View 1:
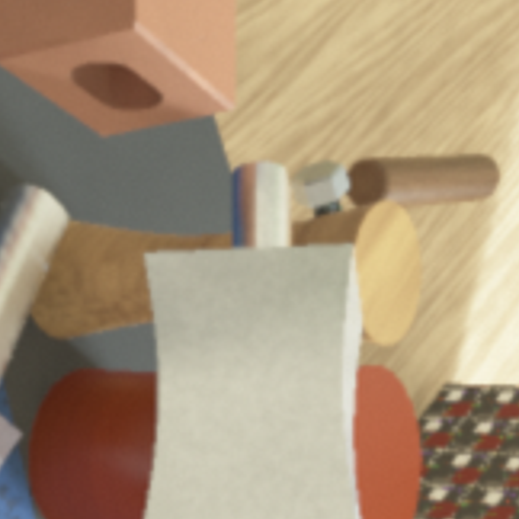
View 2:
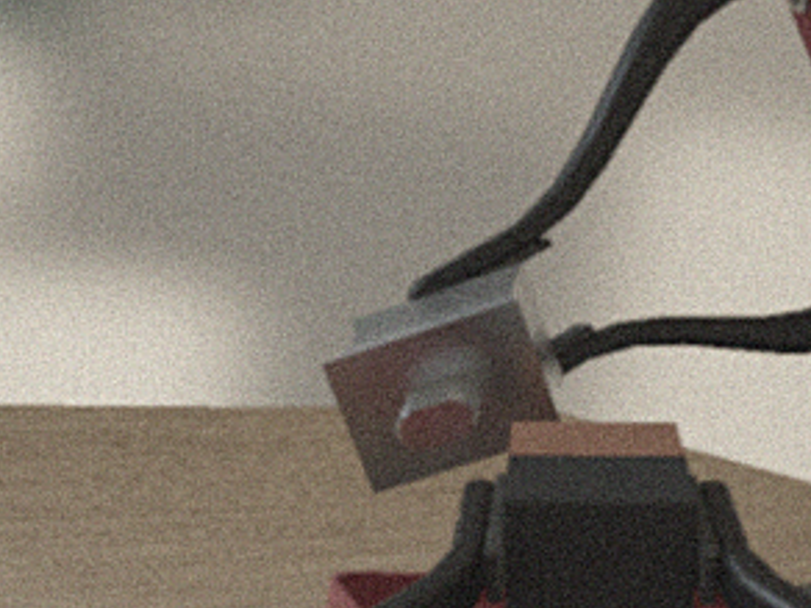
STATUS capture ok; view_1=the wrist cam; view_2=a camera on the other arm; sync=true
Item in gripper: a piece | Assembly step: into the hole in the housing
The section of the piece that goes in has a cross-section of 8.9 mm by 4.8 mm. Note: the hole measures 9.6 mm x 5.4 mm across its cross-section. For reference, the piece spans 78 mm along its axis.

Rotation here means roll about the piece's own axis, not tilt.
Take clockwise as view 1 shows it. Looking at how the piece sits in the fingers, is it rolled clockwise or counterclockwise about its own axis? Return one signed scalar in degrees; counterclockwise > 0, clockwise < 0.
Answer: 7

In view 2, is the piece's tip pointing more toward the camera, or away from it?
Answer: Toward
